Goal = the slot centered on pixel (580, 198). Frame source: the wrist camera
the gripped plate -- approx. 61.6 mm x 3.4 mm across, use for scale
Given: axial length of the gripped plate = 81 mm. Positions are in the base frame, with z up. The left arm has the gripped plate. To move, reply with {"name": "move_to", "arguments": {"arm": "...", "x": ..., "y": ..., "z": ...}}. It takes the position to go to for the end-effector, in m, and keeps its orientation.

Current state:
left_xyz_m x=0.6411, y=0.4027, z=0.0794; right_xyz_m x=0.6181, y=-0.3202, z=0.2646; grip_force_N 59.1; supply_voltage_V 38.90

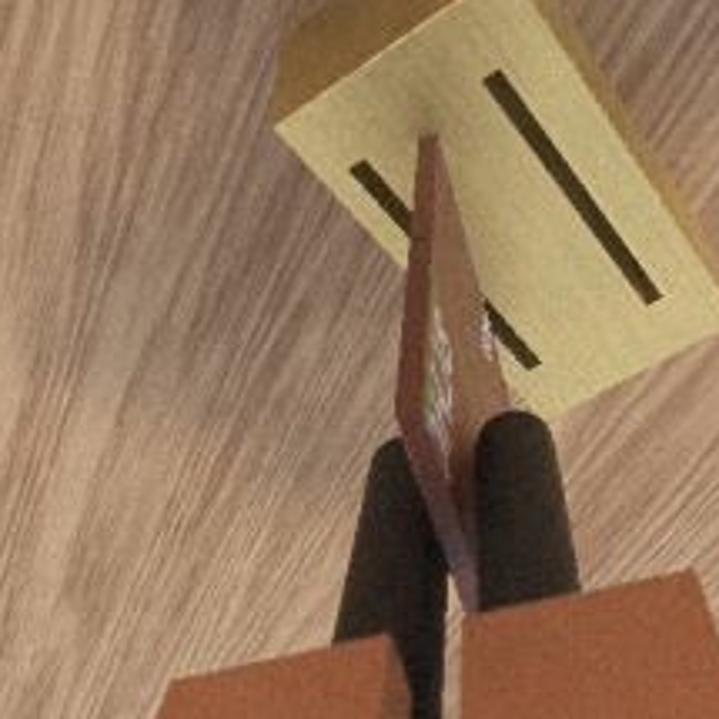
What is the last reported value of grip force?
59.1 N
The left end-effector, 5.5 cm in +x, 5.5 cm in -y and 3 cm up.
{"name": "move_to", "arguments": {"arm": "left", "x": 0.6961, "y": 0.3477, "z": 0.1094}}
